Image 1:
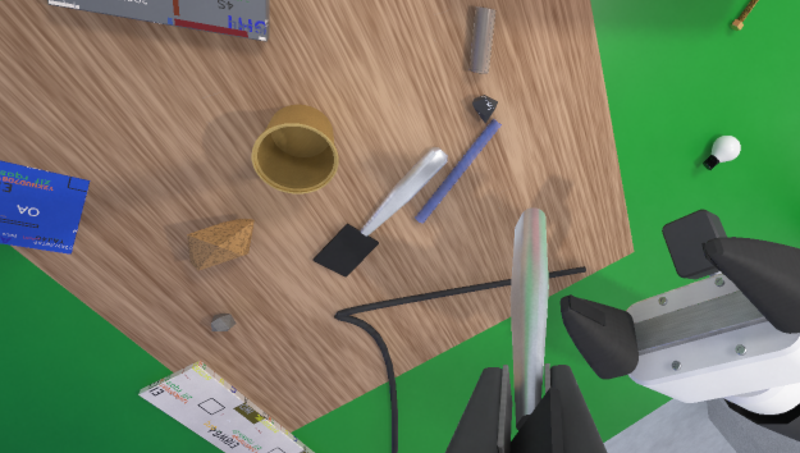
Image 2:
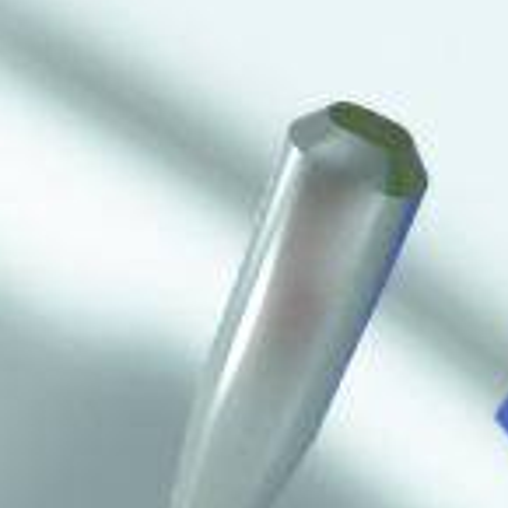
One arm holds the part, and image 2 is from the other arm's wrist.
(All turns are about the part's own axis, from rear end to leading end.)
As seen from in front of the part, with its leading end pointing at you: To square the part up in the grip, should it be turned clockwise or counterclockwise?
clockwise
